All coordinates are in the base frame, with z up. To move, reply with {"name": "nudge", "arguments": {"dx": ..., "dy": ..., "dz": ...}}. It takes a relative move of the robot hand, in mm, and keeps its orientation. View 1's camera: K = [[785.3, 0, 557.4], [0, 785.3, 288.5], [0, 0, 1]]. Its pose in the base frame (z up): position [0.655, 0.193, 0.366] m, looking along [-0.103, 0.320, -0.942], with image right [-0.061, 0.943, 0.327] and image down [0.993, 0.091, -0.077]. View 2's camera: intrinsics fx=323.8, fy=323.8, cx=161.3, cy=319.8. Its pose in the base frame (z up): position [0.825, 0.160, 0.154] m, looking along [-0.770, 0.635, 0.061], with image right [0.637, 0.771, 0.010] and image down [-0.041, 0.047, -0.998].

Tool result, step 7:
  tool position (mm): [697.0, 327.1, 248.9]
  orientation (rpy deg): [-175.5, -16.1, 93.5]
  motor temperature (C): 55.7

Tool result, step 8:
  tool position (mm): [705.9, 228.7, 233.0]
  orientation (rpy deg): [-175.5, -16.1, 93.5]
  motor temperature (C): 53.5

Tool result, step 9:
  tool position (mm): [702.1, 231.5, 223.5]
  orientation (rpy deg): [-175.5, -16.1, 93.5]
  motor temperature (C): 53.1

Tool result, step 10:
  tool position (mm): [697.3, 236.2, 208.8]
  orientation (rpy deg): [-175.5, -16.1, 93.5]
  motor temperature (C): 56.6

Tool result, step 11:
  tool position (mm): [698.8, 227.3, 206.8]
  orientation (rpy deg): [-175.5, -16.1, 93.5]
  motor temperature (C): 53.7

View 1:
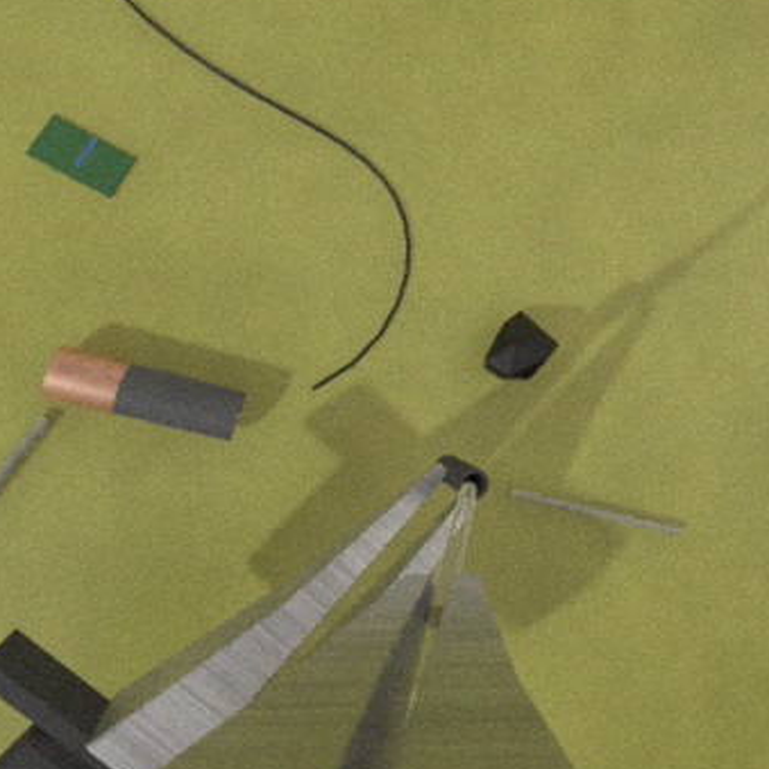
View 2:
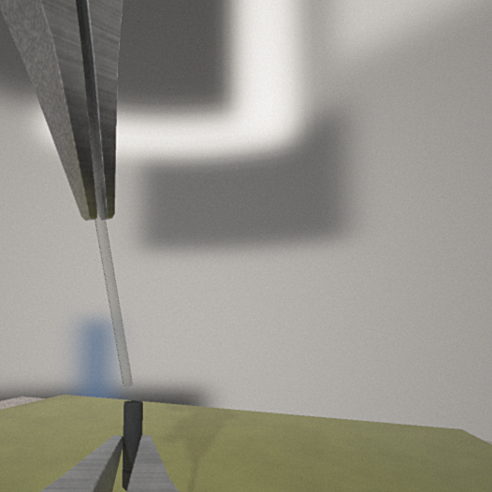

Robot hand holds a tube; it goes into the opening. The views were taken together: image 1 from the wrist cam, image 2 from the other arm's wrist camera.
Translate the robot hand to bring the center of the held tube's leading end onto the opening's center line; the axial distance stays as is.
{"name": "nudge", "arguments": {"dx": -0.7, "dy": 3.9, "dz": -0.1}}
